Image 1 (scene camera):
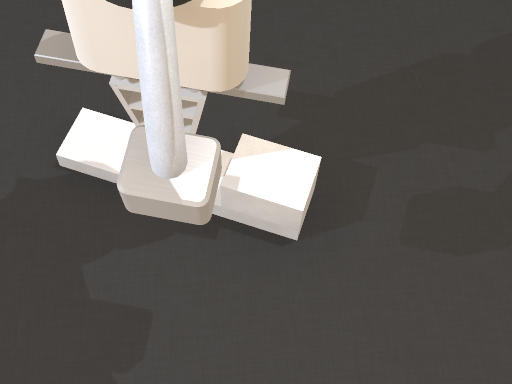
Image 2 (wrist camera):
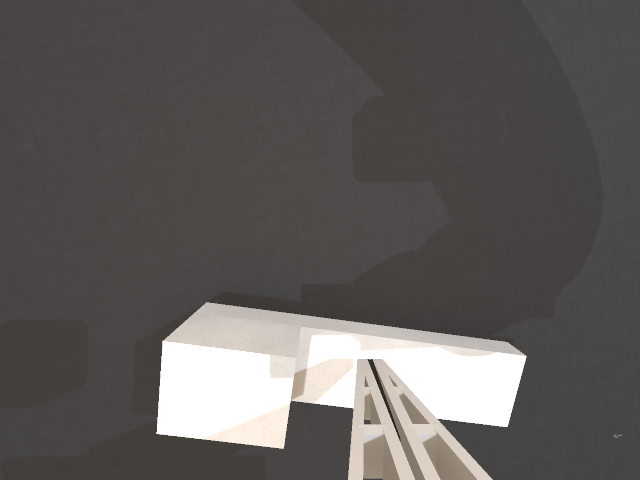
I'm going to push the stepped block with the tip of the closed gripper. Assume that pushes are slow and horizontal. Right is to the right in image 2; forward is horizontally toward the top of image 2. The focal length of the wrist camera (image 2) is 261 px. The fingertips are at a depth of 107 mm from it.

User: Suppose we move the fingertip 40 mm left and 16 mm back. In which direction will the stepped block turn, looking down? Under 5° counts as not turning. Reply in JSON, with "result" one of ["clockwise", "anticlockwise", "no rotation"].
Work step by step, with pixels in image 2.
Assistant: The push goes from (369, 364) to (272, 399).
In image 2, it goes mostly left.
The center of mass is at (314, 367). Projected to the push's height, it's at (314, 383).
The push's line passes through the center of mass.
Pushing left, through the center of mass, slides it with almost no turn.
Answer: {"result": "no rotation"}
